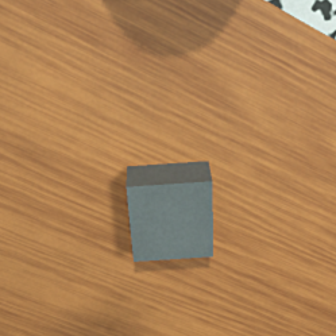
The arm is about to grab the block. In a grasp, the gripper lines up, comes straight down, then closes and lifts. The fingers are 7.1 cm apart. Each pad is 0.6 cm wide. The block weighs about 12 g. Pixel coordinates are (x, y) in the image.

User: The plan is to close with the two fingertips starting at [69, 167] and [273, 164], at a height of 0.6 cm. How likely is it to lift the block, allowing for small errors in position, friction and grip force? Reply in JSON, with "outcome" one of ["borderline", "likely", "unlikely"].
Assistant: {"outcome": "borderline"}
